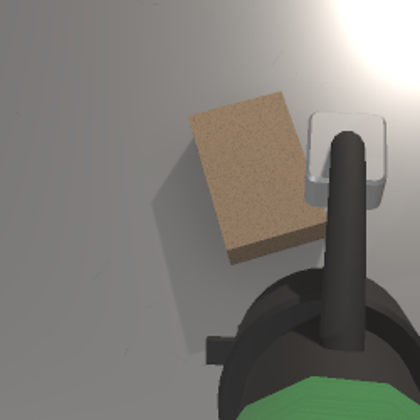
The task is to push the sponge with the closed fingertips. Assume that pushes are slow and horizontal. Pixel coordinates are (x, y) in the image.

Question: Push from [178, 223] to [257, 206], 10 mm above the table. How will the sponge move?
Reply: It slides, and turns counterclockwise by about 30° (seen from above).
